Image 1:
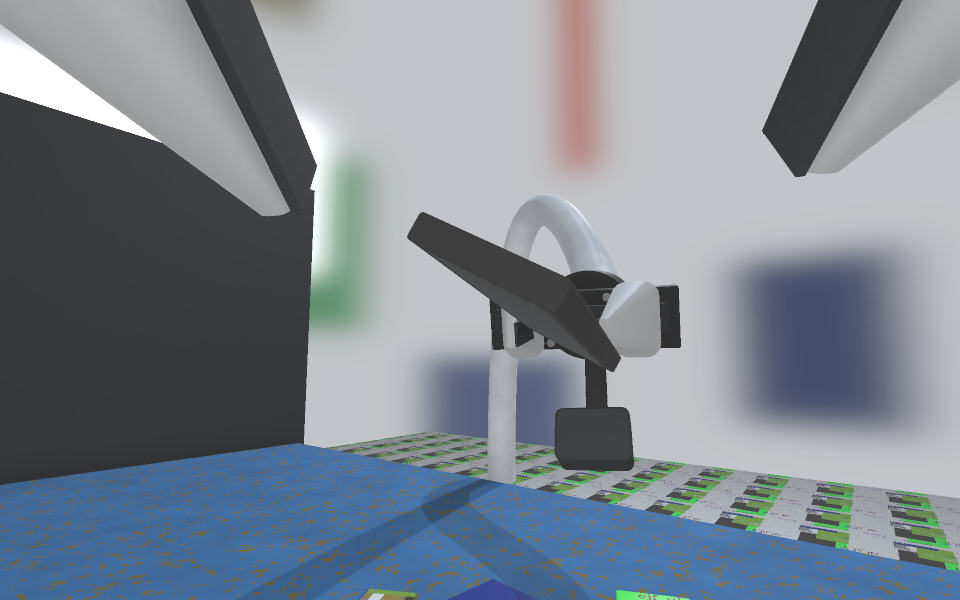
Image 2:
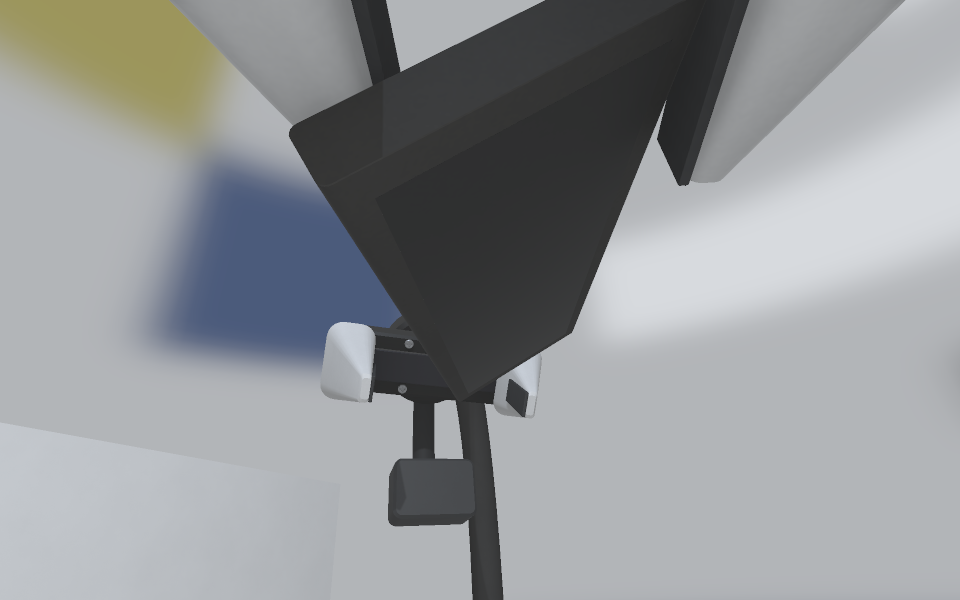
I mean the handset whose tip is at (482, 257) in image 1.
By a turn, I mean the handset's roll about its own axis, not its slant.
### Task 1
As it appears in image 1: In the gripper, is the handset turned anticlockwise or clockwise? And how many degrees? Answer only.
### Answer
28.3 degrees clockwise
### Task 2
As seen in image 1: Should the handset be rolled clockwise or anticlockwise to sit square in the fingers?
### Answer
anticlockwise
